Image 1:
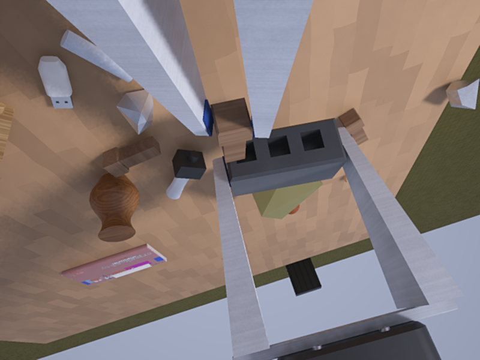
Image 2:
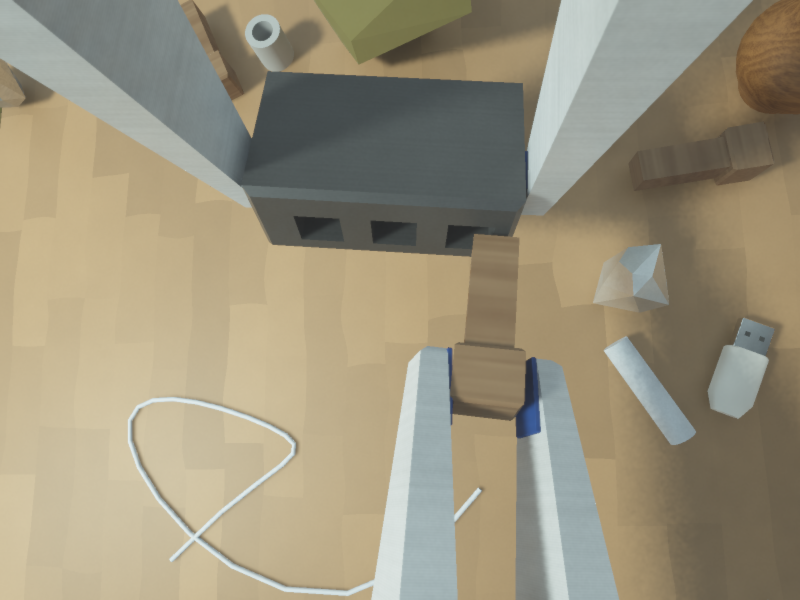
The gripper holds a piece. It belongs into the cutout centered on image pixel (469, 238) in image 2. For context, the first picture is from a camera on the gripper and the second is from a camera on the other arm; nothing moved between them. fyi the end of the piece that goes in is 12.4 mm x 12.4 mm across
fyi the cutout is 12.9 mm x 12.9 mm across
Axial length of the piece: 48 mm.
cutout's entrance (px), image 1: [245, 152]
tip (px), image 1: [232, 151]
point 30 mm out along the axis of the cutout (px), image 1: [243, 132]
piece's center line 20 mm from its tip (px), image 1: [232, 138]
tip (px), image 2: [494, 246]
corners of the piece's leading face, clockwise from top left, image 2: [474, 233], [519, 237], [513, 258], [471, 255]
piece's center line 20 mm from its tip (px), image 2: [490, 310]
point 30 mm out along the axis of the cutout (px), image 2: [466, 337]
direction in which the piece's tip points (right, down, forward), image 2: [0.13, -0.91, 0.39]
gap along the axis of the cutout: 0.16 cm
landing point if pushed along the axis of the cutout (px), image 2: [494, 242]
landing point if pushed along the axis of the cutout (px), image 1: [233, 152]
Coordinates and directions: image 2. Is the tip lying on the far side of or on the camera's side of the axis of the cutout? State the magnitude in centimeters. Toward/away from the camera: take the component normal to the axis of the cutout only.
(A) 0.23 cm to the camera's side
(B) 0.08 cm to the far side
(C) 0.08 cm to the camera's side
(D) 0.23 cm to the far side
D
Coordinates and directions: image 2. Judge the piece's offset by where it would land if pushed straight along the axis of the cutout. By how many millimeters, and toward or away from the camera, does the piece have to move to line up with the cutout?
2.3 mm toward the camera.
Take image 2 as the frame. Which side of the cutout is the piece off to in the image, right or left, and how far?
Right, 7.2 mm
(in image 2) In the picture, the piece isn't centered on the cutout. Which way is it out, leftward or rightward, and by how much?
Rightward, 7.2 mm
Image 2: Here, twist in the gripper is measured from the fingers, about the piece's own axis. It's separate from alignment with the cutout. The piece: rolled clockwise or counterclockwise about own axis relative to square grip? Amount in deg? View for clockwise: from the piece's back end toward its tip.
18 deg counterclockwise
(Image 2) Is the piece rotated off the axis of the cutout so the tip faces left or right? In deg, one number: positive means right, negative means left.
+3
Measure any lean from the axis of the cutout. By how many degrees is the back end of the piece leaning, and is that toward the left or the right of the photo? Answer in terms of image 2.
3°, toward the left.
